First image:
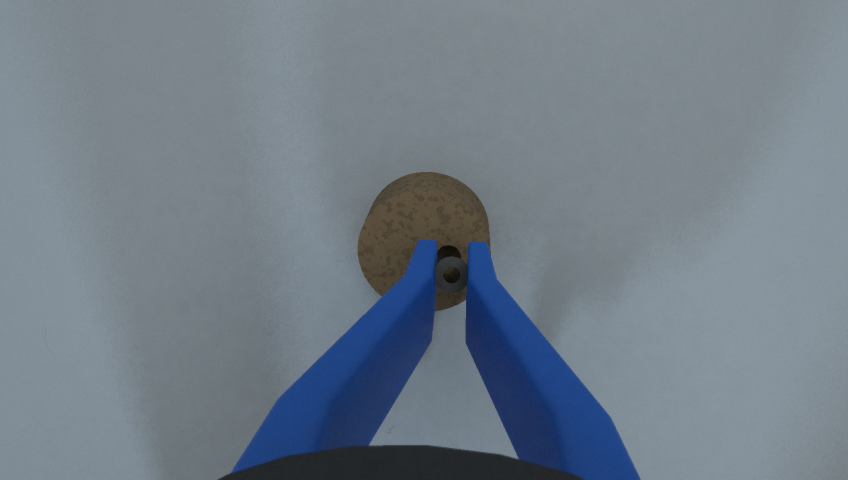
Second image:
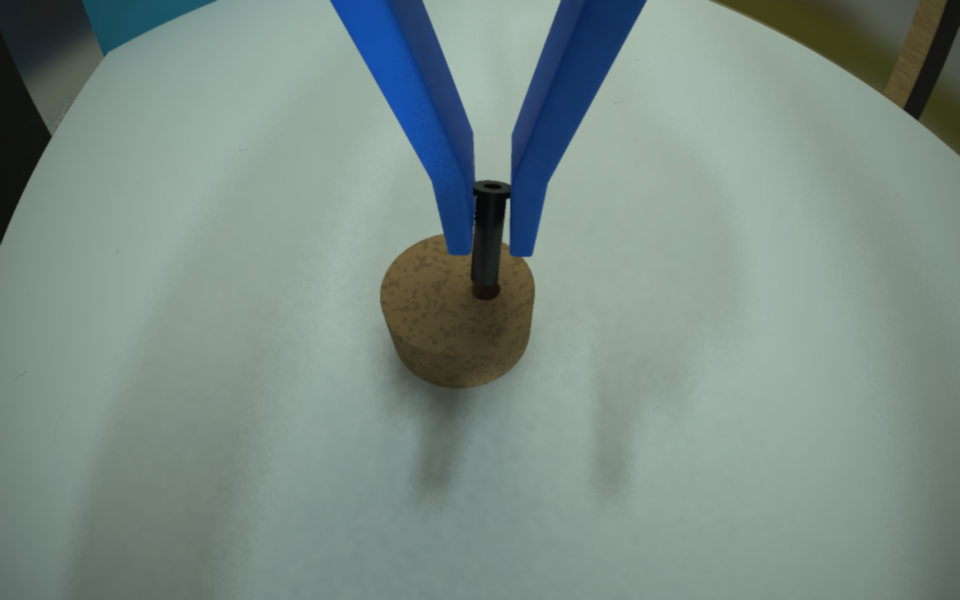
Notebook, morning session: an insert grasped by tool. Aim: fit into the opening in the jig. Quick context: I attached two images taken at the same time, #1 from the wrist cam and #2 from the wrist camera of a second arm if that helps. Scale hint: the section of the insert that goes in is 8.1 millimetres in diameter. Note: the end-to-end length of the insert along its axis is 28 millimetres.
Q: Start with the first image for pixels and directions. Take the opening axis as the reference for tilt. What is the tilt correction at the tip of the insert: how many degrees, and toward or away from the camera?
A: 20.9° toward the camera
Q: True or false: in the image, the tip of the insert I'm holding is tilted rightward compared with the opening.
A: False
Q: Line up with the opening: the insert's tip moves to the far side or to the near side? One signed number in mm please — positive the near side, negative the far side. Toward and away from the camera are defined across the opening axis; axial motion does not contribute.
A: 1
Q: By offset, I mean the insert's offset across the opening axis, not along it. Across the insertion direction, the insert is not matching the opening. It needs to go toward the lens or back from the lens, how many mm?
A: Toward the lens, 1 mm.
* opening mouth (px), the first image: [448, 256]
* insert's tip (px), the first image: [446, 265]
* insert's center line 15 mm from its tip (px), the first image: [449, 270]
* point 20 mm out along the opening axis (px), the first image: [446, 283]
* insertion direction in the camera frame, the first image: [0.08, -0.40, 0.91]
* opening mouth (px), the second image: [485, 288]
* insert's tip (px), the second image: [484, 278]
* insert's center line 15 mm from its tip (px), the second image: [488, 231]
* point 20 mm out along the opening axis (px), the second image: [484, 242]
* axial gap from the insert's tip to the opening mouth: 6 mm
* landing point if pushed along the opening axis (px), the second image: [484, 290]
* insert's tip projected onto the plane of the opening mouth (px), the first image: [447, 258]
